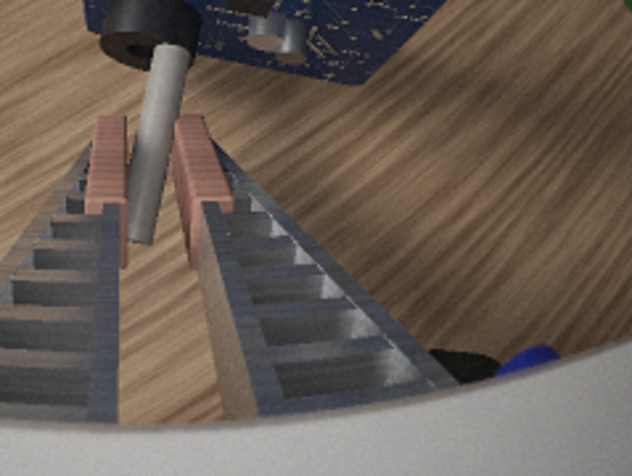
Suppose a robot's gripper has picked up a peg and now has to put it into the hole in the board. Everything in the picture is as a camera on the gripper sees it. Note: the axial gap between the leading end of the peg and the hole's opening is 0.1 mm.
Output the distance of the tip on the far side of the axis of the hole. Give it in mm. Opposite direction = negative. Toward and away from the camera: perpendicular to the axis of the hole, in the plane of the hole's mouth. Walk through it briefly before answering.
Tip at (172,52), hole at (146,53)
Gap along the axis ≈ 0.1 mm
Pushed straight in, it lands at (172,51)
Its miss has a component of 7.6 px toward the camera
Scale that way ≈ 1.91 px/mm
Offset = 7.6 / 1.91 = 4.0 mm
=> -4.0
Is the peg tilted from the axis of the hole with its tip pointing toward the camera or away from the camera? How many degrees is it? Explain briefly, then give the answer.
If it were straight, the peg would be seen about 67° from end-on
It's seen about 67° from end-on
Its rear end leans 67 - 67 = 0°
=> 0°
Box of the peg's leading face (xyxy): [154, 44, 190, 60]
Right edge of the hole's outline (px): (165,57)
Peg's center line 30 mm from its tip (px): (141,199)
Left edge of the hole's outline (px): (127,49)
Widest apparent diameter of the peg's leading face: 36 px
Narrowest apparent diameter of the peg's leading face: 14 px
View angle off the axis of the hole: 68°
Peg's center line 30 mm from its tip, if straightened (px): (141,199)
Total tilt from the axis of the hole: 0°
